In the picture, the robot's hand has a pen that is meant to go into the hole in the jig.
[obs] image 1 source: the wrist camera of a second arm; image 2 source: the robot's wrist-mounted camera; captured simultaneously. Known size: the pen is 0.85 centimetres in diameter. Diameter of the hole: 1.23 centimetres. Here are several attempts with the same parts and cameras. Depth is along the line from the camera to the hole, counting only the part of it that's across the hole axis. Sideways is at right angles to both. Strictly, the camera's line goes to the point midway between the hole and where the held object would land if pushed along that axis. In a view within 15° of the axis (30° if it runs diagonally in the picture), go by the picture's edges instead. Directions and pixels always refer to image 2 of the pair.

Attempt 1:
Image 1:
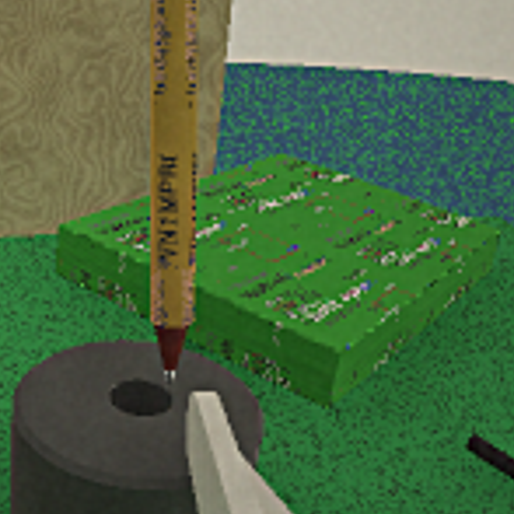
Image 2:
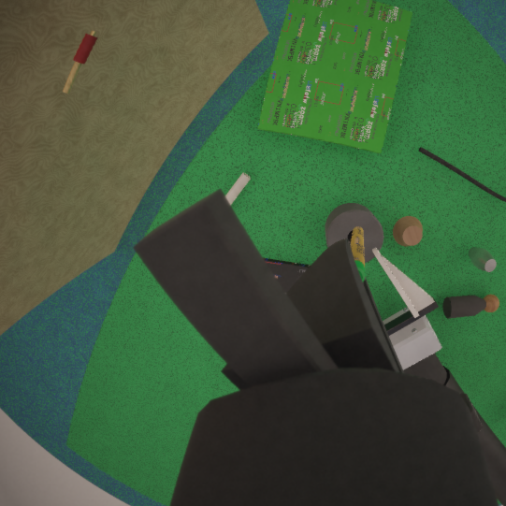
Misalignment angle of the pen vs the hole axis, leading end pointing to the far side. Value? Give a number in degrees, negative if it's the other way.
+9

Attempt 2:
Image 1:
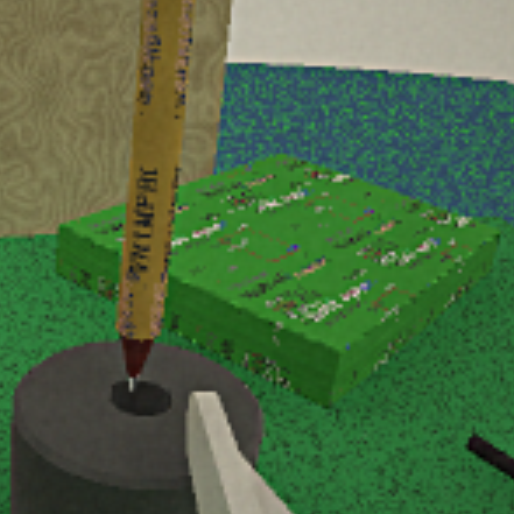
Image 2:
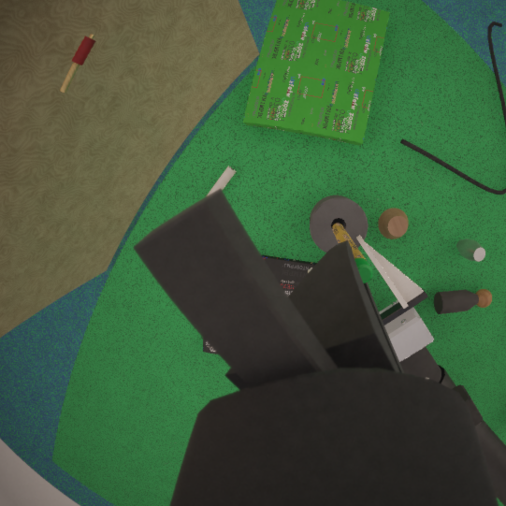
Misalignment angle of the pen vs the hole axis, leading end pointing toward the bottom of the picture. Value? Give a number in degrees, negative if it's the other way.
0

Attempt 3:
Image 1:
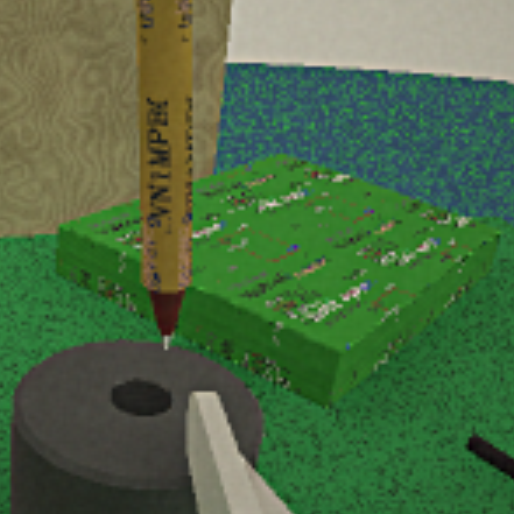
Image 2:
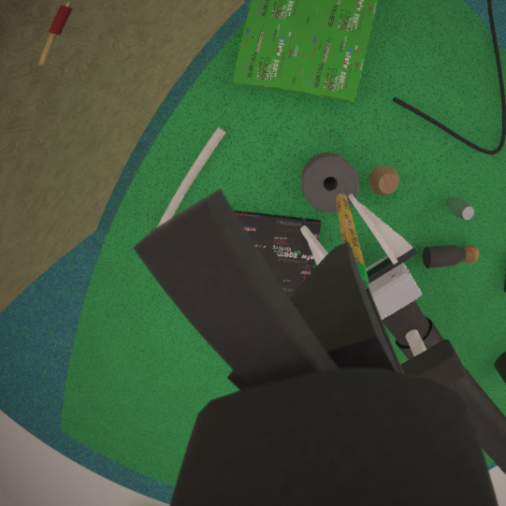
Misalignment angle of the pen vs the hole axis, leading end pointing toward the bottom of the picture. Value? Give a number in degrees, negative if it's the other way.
-4

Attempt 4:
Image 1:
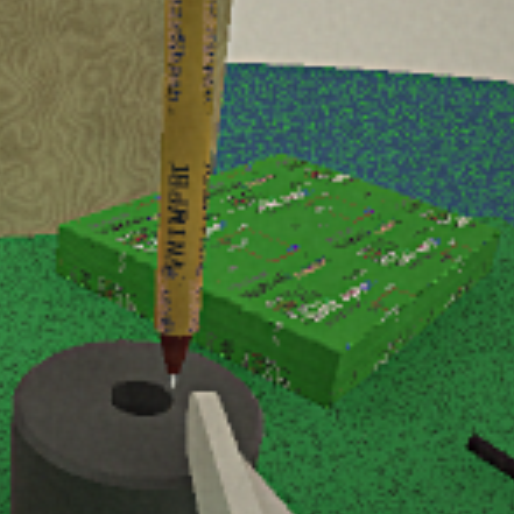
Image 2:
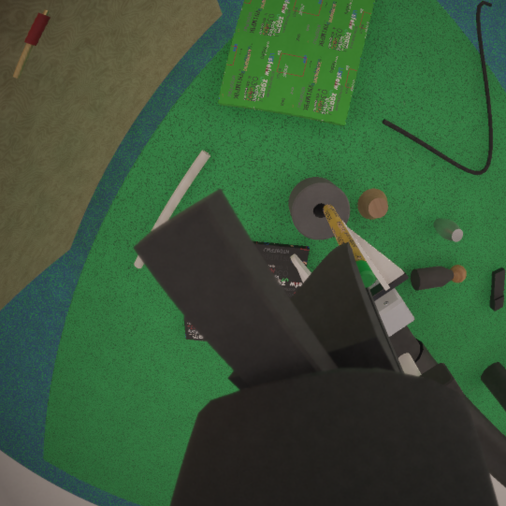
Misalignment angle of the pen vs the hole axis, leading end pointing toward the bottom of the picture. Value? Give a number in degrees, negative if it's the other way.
-1

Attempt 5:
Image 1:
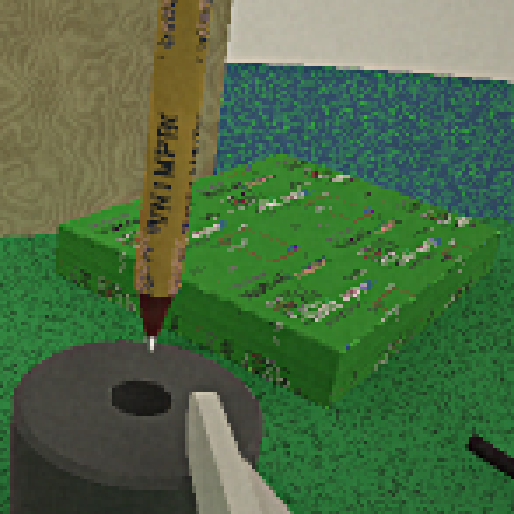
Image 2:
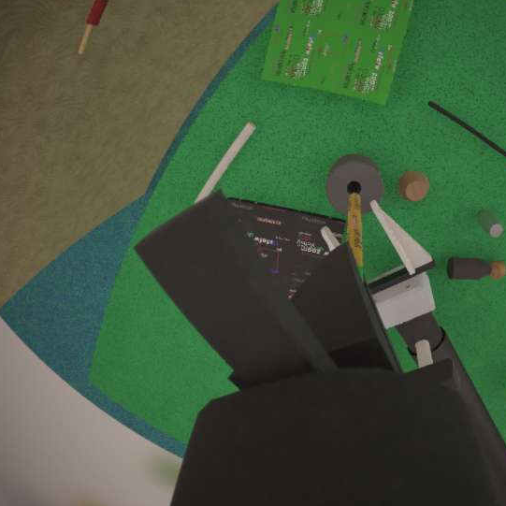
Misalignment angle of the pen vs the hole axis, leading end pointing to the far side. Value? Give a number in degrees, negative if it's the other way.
0

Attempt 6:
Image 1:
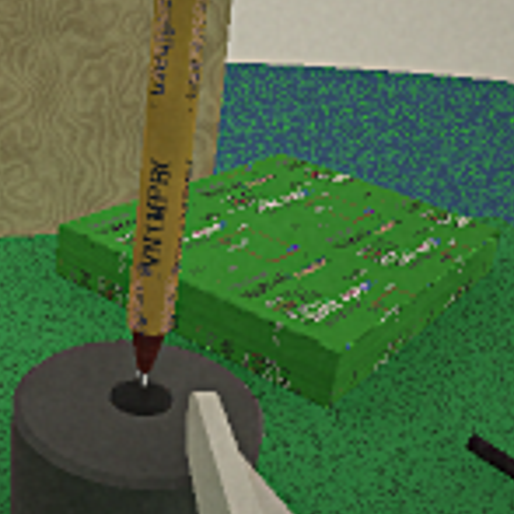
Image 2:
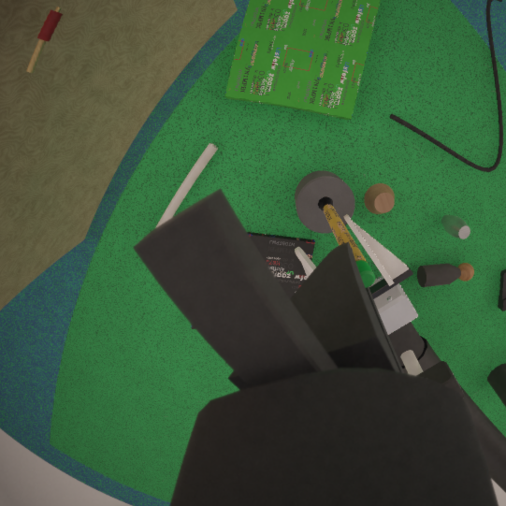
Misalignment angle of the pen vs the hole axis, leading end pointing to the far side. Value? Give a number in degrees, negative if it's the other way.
0
